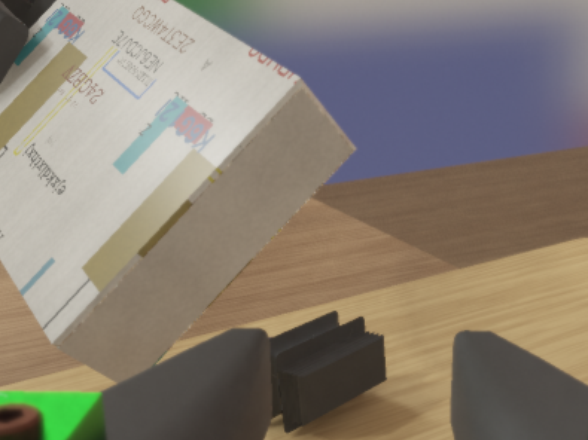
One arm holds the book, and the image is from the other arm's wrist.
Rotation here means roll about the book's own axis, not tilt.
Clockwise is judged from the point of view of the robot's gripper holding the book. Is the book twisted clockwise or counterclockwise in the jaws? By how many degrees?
Counterclockwise, 11 degrees

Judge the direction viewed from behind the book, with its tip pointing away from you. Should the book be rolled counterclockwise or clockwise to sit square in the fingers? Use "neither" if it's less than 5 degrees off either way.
Clockwise

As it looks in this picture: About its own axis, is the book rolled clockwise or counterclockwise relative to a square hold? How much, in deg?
Clockwise, 11 degrees

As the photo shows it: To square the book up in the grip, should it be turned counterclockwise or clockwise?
Counterclockwise
